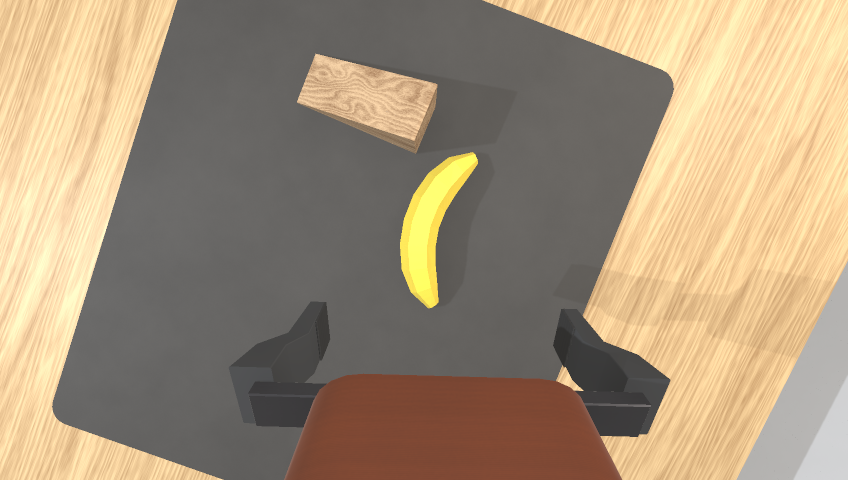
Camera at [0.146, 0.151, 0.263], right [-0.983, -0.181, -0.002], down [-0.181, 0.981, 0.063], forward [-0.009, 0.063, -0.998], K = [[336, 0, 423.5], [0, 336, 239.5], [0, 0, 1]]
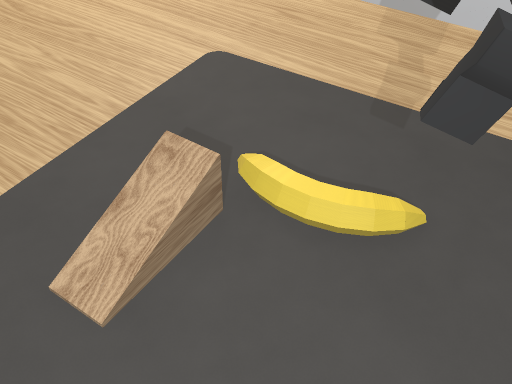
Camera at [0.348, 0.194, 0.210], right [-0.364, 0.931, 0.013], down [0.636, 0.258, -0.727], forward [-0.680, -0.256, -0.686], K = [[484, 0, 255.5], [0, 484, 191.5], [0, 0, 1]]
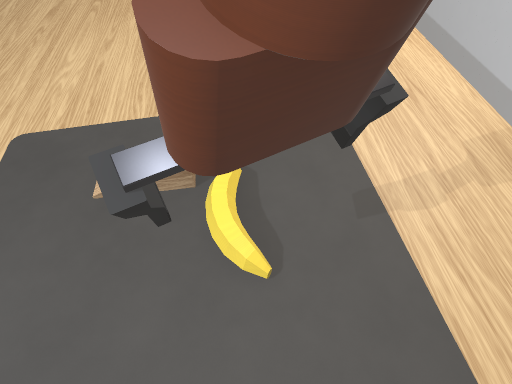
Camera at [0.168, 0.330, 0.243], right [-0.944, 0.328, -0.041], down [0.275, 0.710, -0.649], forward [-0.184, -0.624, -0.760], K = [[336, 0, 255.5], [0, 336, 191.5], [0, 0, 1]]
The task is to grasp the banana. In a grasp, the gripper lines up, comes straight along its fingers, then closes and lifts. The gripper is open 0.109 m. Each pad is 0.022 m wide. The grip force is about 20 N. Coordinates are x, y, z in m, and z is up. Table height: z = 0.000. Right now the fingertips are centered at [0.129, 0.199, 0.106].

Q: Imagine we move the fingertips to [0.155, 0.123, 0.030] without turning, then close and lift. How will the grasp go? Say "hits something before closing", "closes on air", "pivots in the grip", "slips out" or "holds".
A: closes on air

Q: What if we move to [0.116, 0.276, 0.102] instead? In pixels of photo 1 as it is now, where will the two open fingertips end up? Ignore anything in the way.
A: [331, 471] and [547, 477]

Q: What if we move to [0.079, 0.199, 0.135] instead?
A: [432, 367] and [712, 374]
